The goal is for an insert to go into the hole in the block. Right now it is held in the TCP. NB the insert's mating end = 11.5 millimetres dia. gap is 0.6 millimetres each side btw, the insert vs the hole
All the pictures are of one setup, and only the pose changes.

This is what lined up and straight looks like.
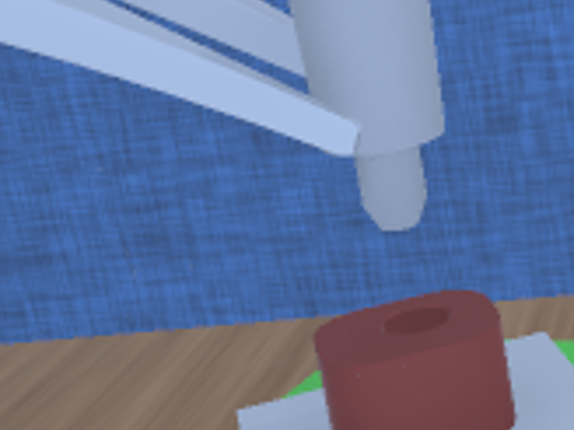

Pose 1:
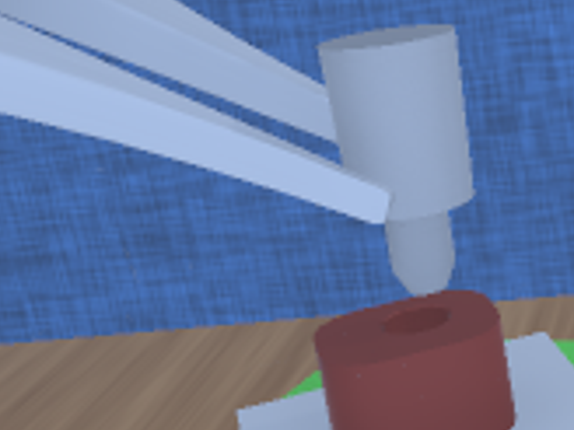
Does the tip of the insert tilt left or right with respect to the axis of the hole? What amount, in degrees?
0°

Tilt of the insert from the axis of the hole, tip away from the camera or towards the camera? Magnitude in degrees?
towards, 2°

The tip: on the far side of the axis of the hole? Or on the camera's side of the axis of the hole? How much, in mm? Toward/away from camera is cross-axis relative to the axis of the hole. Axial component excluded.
camera's side, 2 mm
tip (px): (427,288)
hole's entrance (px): (416,319)
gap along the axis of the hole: 6 mm

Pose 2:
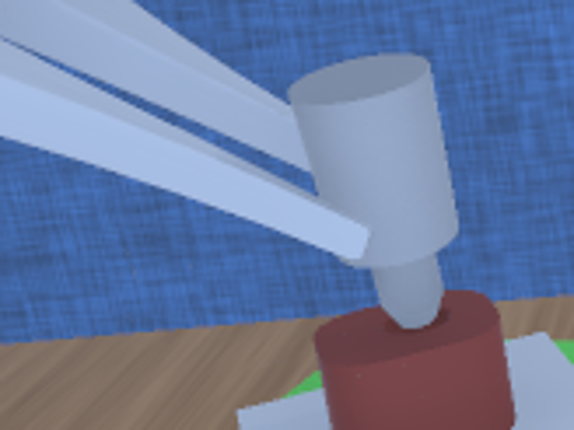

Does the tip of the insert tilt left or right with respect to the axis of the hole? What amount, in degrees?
right, 3°

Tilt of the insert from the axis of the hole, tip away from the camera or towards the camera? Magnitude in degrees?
away, 6°

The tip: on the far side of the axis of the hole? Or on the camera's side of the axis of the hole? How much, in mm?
camera's side, 4 mm
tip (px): (417,318)
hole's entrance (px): (416,319)
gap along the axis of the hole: 2 mm

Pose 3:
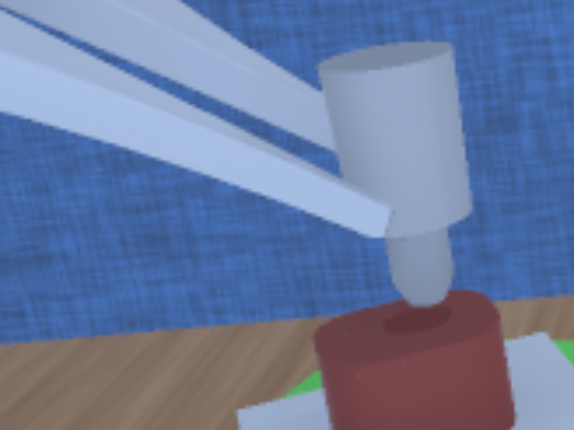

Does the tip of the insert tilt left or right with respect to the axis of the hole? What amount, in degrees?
0°

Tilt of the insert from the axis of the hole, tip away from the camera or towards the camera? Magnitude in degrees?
0°

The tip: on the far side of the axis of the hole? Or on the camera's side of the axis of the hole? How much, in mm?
far side, 3 mm
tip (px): (427,299)
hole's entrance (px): (416,319)
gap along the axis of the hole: 2 mm

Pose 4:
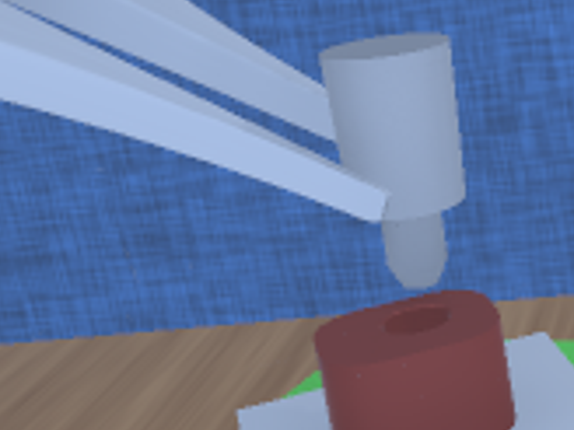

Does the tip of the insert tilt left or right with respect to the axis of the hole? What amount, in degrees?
left, 1°

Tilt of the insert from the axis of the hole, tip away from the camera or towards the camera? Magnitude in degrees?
0°

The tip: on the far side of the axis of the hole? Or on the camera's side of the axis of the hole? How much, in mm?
far side, 13 mm
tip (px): (421,282)
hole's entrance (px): (416,319)
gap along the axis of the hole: 2 mm

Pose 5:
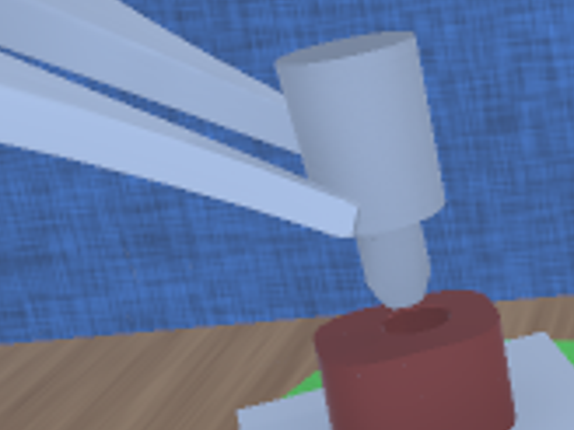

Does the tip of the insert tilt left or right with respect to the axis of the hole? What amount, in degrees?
right, 3°

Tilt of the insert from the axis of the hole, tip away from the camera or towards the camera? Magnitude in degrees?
towards, 2°

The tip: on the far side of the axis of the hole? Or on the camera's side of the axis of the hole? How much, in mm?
camera's side, 6 mm
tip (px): (404,301)
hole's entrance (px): (416,319)
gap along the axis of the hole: 6 mm

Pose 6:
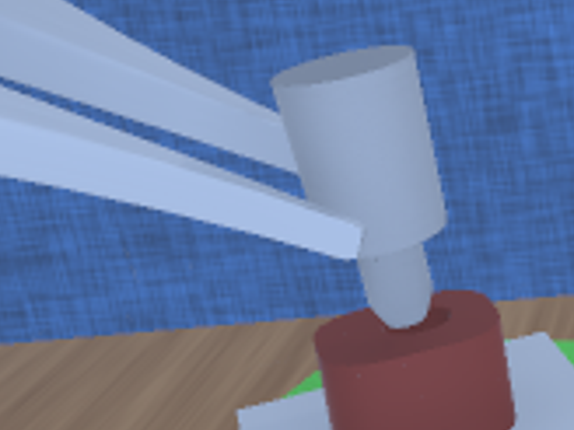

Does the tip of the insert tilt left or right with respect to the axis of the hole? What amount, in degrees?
right, 4°

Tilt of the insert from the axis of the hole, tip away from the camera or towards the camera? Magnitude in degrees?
0°

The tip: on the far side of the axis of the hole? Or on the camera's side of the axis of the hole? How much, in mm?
camera's side, 10 mm
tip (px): (406,319)
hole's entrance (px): (416,319)
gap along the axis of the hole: 4 mm

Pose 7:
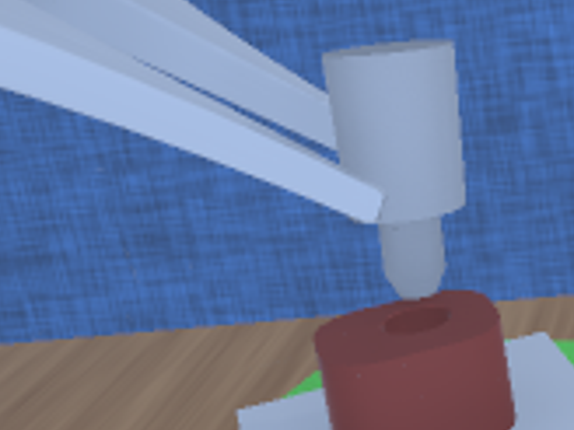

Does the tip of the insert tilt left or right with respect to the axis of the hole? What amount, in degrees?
left, 3°

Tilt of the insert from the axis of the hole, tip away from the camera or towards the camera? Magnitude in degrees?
towards, 5°

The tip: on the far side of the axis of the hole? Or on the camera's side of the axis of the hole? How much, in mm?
far side, 7 mm
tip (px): (418,293)
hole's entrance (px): (416,319)
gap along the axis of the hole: 3 mm
